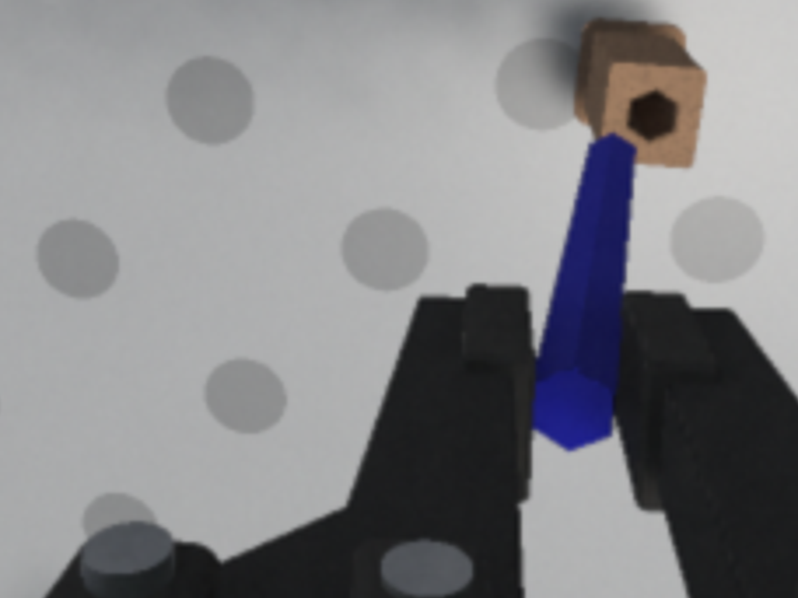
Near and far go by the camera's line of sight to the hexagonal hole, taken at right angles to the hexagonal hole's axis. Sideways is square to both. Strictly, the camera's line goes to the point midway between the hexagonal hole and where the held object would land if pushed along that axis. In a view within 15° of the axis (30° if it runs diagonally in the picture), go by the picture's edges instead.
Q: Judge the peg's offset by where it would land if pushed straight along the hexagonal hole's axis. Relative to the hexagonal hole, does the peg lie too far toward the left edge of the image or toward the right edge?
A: It lies too far toward the left edge.
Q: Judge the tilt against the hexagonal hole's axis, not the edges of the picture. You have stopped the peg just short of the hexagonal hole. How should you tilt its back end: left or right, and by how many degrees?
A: Right, 7°
